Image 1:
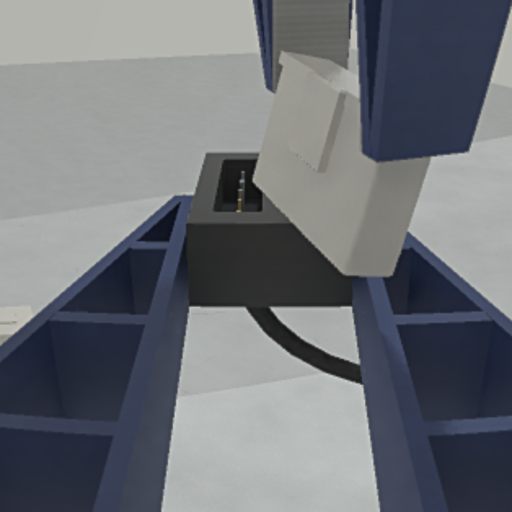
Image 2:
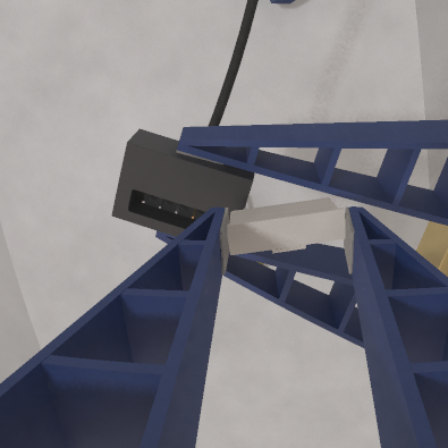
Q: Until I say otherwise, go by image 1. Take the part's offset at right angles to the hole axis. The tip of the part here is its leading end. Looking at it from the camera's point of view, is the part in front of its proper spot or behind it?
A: front

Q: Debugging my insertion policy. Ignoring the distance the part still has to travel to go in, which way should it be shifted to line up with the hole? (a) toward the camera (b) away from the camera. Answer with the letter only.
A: b

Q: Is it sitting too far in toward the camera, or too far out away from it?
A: Too far in toward the camera

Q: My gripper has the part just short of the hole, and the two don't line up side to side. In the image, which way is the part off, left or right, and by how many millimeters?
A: Right, 12.9 mm

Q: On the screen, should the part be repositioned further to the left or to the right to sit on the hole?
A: It should be repositioned further to the left.

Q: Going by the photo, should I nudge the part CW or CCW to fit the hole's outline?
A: Nudge it 24° CW.

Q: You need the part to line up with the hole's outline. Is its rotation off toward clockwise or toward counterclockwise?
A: It's off toward counterclockwise.

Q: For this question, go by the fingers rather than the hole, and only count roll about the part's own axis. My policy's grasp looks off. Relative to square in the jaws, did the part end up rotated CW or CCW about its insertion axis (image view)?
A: CCW

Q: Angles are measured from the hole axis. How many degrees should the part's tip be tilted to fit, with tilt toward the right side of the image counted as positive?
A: 15°

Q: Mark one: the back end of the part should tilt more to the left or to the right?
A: left

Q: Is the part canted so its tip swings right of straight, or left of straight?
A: Left
